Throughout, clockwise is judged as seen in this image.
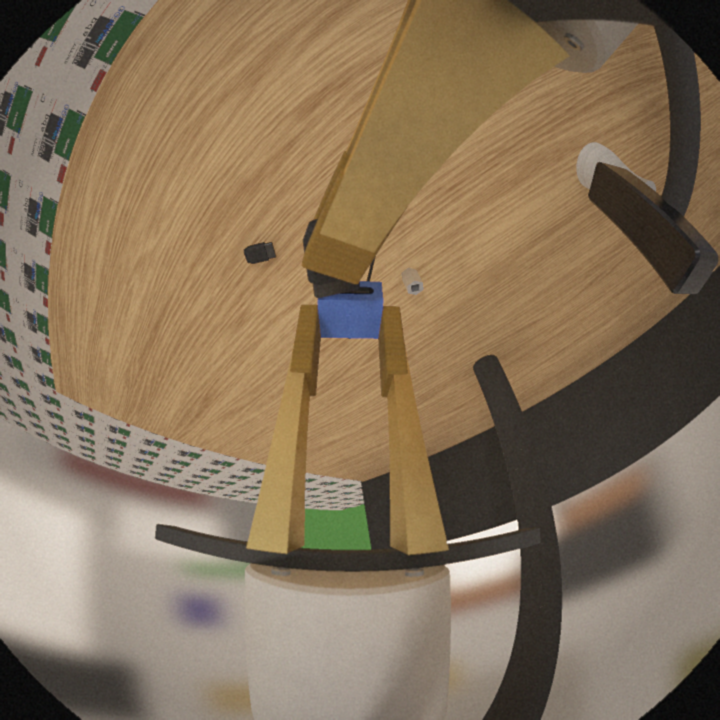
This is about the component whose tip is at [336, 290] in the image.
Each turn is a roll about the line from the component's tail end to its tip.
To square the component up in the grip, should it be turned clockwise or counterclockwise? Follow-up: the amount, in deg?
clockwise, 18 degrees
